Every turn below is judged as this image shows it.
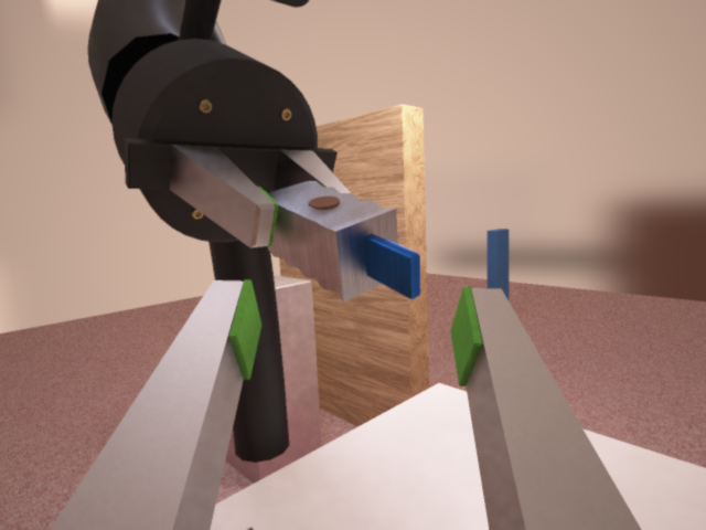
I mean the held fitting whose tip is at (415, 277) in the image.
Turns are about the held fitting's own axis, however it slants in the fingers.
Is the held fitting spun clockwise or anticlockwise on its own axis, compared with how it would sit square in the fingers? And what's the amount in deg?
anticlockwise, 14°
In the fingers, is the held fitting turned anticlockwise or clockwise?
anticlockwise
